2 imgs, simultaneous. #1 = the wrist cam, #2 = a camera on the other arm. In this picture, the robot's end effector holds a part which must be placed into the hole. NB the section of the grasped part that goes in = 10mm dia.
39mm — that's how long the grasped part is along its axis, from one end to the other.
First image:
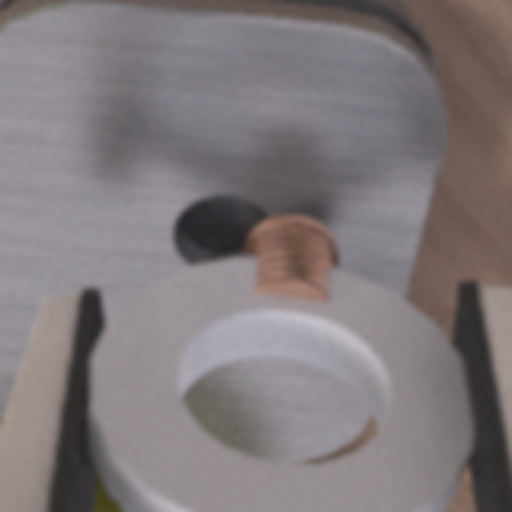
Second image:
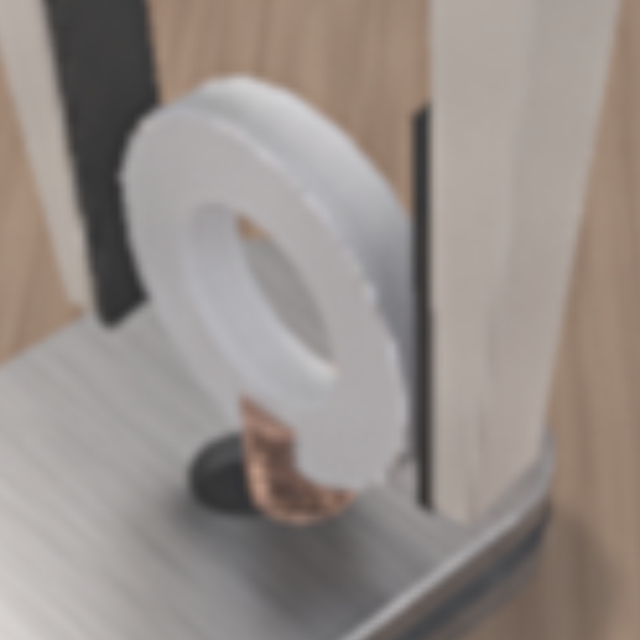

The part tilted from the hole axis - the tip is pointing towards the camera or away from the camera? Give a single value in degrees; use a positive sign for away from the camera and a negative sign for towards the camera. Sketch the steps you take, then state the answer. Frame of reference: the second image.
If it were straight, the part would be seen about 43° from end-on
It's seen about 46° from end-on
Its back end leans 46 - 43 = 3° away from the camera, so its tip points towards the camera
Answer: -3

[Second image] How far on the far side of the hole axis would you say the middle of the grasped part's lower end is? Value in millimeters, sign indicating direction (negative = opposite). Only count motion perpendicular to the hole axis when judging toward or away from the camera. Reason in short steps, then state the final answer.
The second image: tip at (306, 485), hole at (245, 473)
The first image: tip at (291, 250), hole at (223, 236)
Let g be the gap along the axis, d the offset away from the second image's camera, and s the offset to the right in the second image
s ≈ 5.3 mm
In the second image it looks -1.6 mm out along the axis: 0.68 g + 0.73 d - 0.02 s = -1.6
In the first image it looks 1.2 mm out along the axis: 0.63 g - 0.51 d - 0.59 s = 1.2
Solving: g = 3.0 mm, d = -4.8 mm
Answer: -4.8

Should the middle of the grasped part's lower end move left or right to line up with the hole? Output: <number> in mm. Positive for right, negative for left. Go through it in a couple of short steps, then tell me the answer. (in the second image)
Tip at (306, 485), hole at (245, 473)
Gap along the axis ≈ 2.9 mm
Pushed straight in, it lands at (307, 507)
Its miss has a component of 58.6 px right
Scale that way ≈ 11.04 px/mm
Offset = 58.6 / 11.04 = 5.3 mm
Answer: -5.3
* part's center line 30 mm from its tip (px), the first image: (277, 471)
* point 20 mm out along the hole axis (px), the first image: (218, 372)
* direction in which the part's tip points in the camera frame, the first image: [0.04, -0.66, 0.75]
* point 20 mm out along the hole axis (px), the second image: (229, 311)
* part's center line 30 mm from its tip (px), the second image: (274, 213)
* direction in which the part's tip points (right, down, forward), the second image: [0.07, 0.70, 0.71]
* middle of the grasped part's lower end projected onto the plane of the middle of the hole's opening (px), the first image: (291, 233)

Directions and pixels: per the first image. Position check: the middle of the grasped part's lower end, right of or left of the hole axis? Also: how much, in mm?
right, 7.1 mm

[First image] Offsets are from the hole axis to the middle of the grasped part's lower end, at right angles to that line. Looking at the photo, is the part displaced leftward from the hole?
No

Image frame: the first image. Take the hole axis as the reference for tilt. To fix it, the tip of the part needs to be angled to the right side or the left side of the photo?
It needs to be angled to the left side.

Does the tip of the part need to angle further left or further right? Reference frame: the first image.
Further left
